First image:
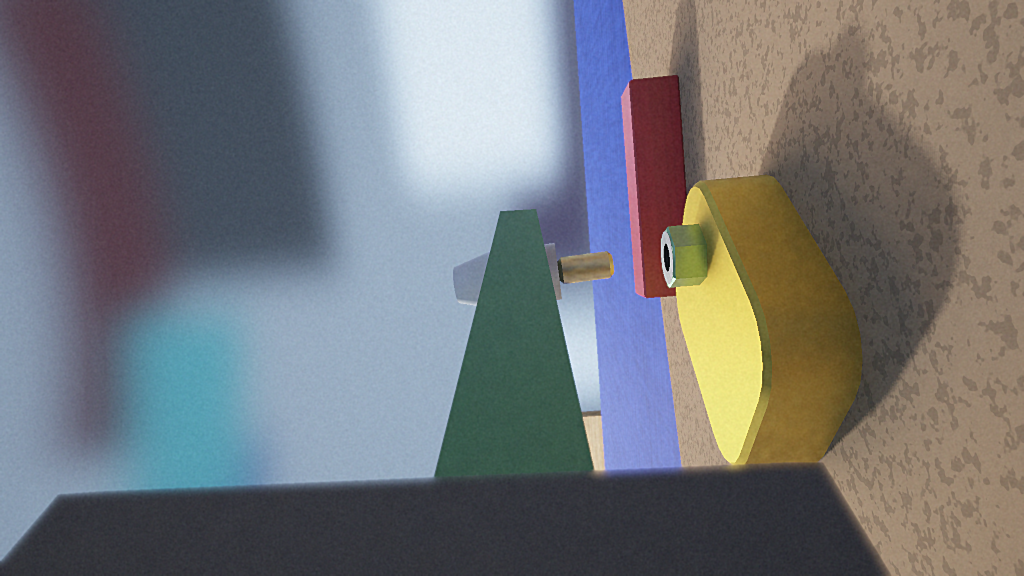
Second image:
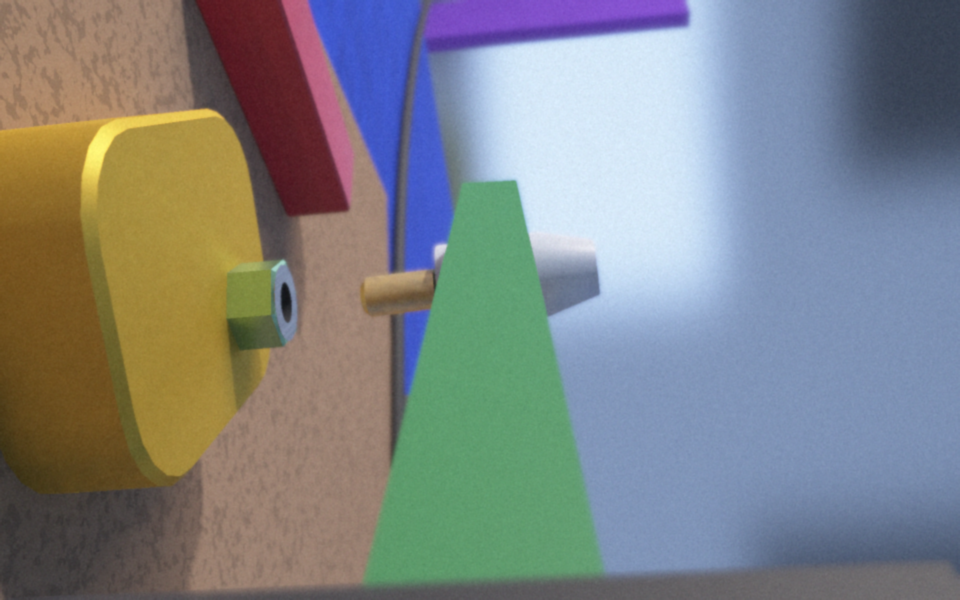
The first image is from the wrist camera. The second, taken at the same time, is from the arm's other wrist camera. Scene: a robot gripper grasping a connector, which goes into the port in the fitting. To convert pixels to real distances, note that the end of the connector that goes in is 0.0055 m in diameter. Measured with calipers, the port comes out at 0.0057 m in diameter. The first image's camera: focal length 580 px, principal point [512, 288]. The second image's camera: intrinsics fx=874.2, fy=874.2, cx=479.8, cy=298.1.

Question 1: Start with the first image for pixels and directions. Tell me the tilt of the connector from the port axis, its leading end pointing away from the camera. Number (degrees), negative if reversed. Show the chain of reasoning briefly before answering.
If it were straight, the connector would be seen about 83° from end-on
It's seen about 85° from end-on
Its back end leans 85 - 83 = 2° away from the camera, so its leading end points toward the camera
Answer: -2
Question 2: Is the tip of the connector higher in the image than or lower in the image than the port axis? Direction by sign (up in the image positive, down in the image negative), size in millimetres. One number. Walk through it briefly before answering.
Leading end at [612, 263], port at [666, 257]
Gap along the axis ≈ 11.0 mm
Pushed straight in, it lands at [667, 259]
Its miss has a component of 1.7 px down in the image
Scale that way ≈ 4.98 px/mm
Offset = 1.7 / 4.98 = 0.3 mm
Answer: -0.3
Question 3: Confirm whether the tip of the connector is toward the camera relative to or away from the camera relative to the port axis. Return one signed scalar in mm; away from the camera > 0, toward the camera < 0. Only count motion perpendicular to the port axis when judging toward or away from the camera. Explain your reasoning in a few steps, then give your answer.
The first image: leading end at [612, 263], port at [666, 257]
The second image: leading end at [363, 298], port at [286, 302]
Let g be the gap along the axis, d the offset away from the first image's camera, and s the offset downward in the first image
s ≈ 0.3 mm
In the first image it looks 10.6 mm out along the axis: 0.98 g + 0.21 d = 10.6
In the second image it looks 0.3 mm across the axis (down is positive): -0.83 d - 0.56 s = 0.3
Solving: g = 10.9 mm, d = -0.6 mm
Answer: -0.6
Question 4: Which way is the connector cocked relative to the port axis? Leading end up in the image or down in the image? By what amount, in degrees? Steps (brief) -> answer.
Leading end at [612, 263]
30 mm back along its center line: [466, 283]
If it were straight, that would be at [465, 276]
The difference has a component of 7.4 px down in the image
At about 4.88 px/mm, that's 7.4 / 4.88 = 1.5 mm
Its back end leans asin(1.5 / 30) = 3° that way, so its leading end points up in the image
Answer: Up, 3 deg
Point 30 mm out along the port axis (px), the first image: [518, 270]
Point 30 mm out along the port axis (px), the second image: [501, 284]
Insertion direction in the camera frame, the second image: [-1.00, 0.08, 0.06]
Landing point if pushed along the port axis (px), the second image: [284, 304]
